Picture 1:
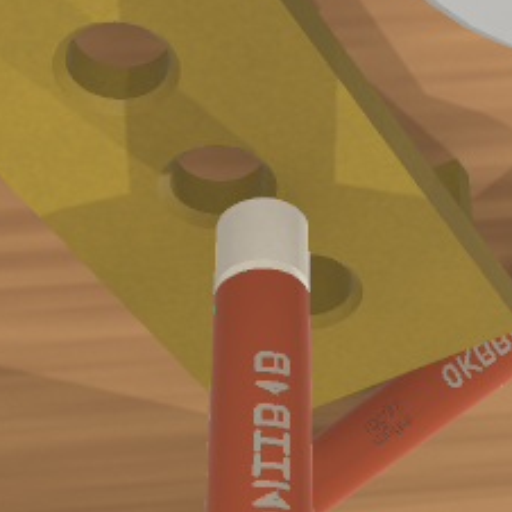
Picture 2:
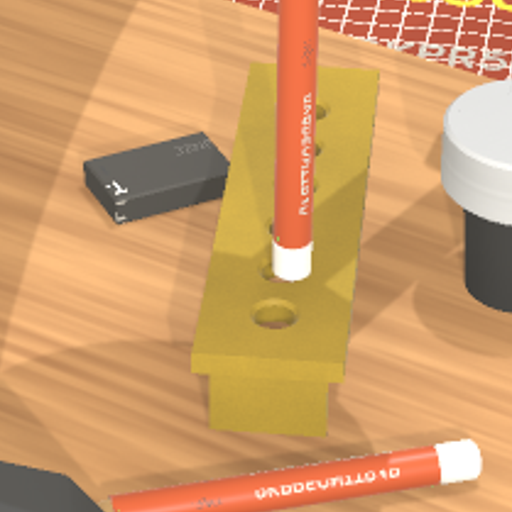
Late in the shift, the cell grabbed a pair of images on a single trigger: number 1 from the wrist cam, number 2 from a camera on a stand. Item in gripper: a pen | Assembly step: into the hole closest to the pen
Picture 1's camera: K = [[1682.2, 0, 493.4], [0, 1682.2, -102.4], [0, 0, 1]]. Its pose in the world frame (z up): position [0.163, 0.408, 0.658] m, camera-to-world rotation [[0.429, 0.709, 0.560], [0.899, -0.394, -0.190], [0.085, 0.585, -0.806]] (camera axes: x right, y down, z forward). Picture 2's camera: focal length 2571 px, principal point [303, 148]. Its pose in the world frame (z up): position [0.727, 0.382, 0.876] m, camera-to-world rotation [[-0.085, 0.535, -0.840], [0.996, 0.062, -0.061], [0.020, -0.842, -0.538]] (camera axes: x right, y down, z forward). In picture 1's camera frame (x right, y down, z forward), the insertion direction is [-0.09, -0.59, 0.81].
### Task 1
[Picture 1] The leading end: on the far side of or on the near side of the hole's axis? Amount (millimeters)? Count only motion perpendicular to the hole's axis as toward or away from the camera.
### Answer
2.1 mm to the far side

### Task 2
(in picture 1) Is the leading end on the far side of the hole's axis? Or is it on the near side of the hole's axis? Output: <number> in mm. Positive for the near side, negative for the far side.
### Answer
-2.1

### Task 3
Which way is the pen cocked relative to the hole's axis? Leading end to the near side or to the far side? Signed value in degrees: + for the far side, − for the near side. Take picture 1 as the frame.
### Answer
-1.0
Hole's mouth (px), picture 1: [217, 187]
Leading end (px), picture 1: [262, 221]
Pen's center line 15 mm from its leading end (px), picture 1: [261, 351]
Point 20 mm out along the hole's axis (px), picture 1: [206, 359]
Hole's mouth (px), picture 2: [282, 268]
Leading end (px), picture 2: [291, 272]
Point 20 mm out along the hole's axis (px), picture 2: [283, 194]
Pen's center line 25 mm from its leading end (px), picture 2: [294, 179]
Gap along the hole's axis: 2.1 mm
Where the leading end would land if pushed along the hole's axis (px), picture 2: [291, 280]
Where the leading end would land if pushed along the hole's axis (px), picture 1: [263, 204]

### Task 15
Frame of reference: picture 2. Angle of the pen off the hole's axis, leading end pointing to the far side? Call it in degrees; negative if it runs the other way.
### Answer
1.4
